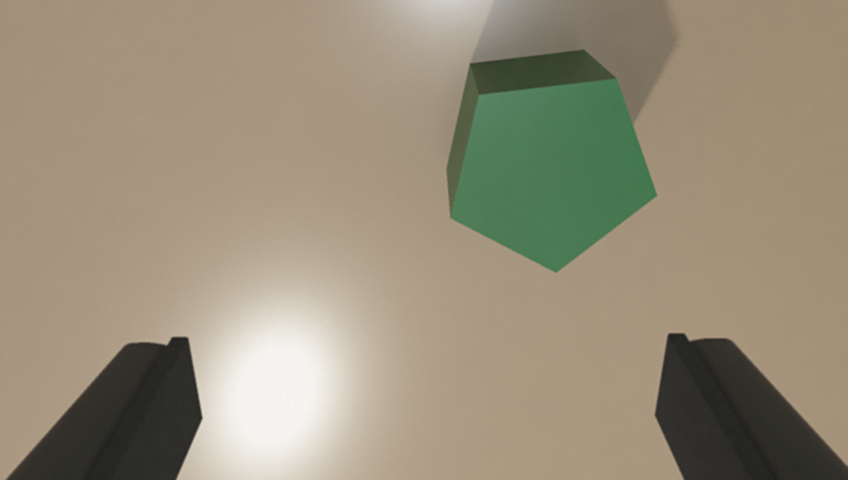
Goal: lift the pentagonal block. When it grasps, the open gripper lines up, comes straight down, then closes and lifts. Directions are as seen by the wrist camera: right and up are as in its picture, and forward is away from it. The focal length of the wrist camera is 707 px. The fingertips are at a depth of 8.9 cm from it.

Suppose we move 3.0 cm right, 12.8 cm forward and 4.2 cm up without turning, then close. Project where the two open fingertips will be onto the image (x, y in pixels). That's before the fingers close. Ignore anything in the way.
(428, 159) and (618, 157)

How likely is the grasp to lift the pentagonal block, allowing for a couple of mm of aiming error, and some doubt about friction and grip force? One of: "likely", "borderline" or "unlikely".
unlikely
